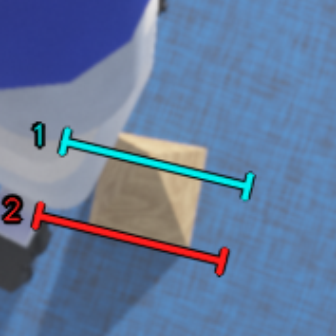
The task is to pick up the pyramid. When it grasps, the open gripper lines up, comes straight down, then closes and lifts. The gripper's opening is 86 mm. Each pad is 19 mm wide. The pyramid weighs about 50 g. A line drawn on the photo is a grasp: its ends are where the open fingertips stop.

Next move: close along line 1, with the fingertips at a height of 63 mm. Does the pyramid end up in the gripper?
Yes
